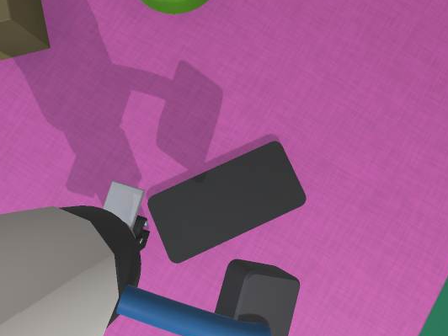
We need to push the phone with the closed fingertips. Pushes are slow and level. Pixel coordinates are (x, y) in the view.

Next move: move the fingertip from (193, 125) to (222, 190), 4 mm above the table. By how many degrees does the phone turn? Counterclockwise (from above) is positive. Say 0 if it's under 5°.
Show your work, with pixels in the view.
In the view, it goes mostly down.
The center of mass is at (227, 200).
The push's line passes through the center of mass.
Pushing down, through the center of mass, slides it with almost no turn.
Answer: 0
